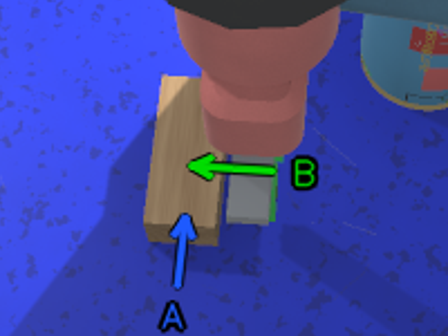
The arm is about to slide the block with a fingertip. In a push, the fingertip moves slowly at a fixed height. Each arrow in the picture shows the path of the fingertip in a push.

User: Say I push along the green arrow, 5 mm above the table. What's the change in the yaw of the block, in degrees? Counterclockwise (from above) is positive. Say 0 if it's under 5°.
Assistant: 0
